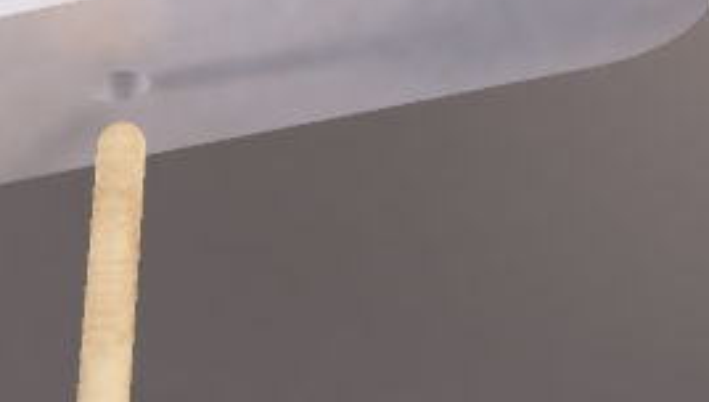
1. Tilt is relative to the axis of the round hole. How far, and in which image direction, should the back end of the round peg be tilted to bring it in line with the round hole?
10° to the right
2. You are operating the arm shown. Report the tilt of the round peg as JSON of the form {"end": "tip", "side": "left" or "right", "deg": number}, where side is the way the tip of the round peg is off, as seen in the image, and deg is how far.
{"end": "tip", "side": "right", "deg": 10}
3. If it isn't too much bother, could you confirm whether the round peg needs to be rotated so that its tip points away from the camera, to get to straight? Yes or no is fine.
Yes
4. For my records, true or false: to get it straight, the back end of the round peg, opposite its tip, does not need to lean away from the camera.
True
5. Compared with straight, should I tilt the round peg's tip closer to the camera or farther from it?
Farther from the camera.
